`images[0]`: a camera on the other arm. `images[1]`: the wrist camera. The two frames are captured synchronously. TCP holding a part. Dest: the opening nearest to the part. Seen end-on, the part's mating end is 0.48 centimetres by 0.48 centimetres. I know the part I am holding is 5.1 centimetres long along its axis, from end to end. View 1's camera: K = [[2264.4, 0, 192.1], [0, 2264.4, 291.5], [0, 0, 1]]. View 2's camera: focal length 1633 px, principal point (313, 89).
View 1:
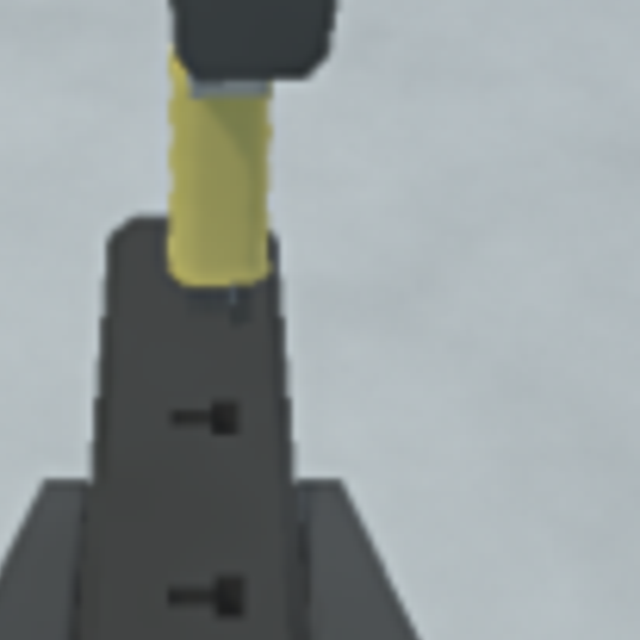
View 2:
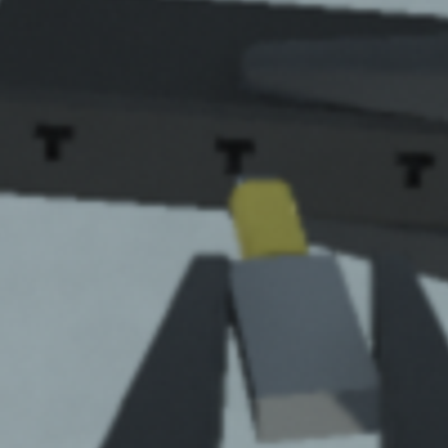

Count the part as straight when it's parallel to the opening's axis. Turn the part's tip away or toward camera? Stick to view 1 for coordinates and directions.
toward

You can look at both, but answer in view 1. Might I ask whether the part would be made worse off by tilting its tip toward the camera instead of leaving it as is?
No

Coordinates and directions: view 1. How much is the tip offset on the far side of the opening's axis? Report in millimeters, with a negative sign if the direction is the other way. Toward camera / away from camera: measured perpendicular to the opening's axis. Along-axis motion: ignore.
-3.1

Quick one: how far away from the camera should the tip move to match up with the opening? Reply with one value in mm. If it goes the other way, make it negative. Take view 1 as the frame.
3.1

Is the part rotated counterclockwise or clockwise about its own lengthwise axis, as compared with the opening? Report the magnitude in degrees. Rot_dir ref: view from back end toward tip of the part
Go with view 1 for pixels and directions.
Hard to tell from this view: probably between 4° clockwise and 26° counterclockwise. A closer look or another angle would help.
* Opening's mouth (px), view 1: (205, 417)
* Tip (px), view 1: (217, 307)
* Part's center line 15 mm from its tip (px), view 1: (219, 141)
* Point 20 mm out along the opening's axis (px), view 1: (205, 192)
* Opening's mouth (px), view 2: (234, 156)
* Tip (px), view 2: (256, 190)
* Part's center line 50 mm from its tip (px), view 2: (318, 409)
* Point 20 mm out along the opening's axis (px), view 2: (229, 224)
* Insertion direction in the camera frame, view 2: [-0.02, -0.38, 0.92]
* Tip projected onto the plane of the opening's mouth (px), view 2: (257, 152)
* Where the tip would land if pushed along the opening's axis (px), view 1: (216, 437)

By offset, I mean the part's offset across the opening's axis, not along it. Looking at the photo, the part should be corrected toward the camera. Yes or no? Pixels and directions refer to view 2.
No
